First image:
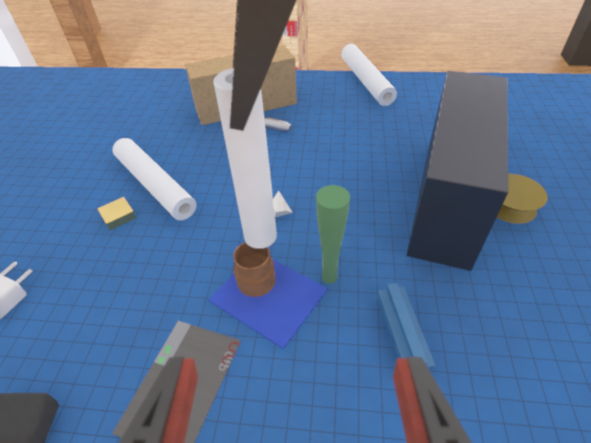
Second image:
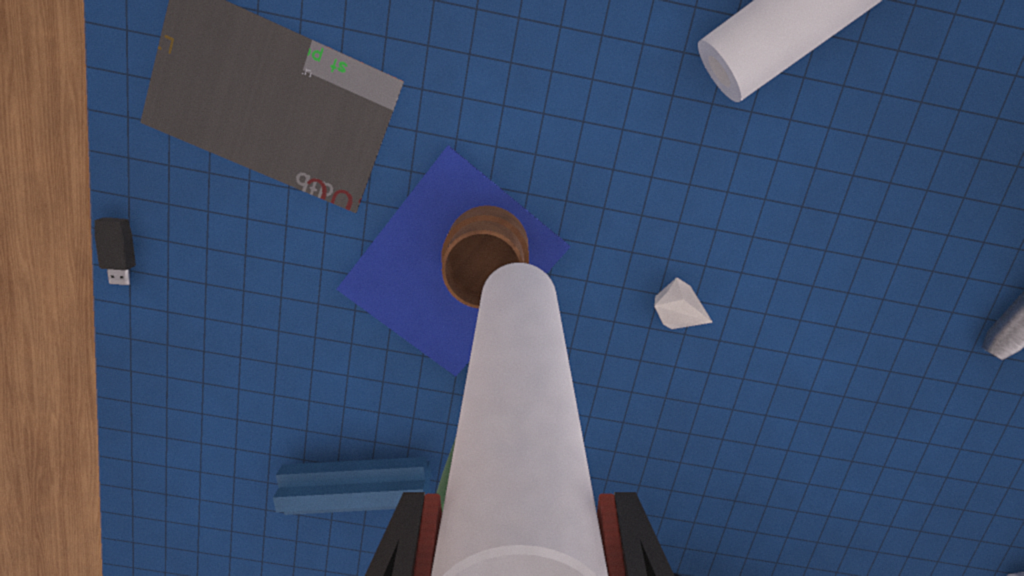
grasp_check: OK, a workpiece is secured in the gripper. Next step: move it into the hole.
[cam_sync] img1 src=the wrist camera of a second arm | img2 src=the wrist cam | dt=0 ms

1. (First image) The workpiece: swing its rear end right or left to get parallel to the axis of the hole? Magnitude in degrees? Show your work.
Tip at (260, 235)
50 mm back along its center line: (253, 188)
If it were straight, that would be at (253, 188)
The difference has a component of 0.0 px left
At about 1.44 px/mm, that's 0.0 / 1.44 = 0.0 mm
Its rear end leans asin(0.0 / 50) = 0° that way
=> 0 degrees

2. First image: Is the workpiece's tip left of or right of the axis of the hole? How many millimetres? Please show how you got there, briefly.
Tip at (260, 235), hole at (251, 254)
Gap along the axis ≈ 6.5 mm
Pushed straight in, it lands at (261, 241)
Its miss has a component of 11.9 px right
Scale that way ≈ 1.28 px/mm
Offset = 11.9 / 1.28 = 9.3 mm
=> Right, 9.3 mm

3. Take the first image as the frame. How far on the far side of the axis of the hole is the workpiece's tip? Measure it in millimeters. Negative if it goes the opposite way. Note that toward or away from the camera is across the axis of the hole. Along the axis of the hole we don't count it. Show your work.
The first image: tip at (260, 235), hole at (251, 254)
The second image: tip at (518, 298), hole at (482, 270)
Let g be the gap along the axis, d the offset away from the first image's camera, and s the offset to the right in the first image
s ≈ 9.3 mm
In the first image it looks 12.9 mm out along the axis: 0.63 g + 0.78 d - 0.02 s = 12.9
In the second image it looks 13.9 mm across the axis (right is positive): 0.95 d + 0.3 s = 13.9
Solving: g = 6.3 mm, d = 11.7 mm
=> 11.7
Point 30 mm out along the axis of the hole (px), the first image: (246, 228)
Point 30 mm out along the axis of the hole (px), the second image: (477, 299)
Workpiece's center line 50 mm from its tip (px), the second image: (519, 361)
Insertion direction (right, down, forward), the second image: [0.00, -0.32, 0.95]
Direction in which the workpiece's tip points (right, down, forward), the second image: [0.00, -0.32, 0.95]
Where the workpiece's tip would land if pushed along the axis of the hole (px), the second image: (518, 292)

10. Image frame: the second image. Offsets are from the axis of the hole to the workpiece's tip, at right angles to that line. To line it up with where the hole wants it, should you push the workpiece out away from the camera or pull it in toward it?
Pull in

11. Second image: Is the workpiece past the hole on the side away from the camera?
Yes
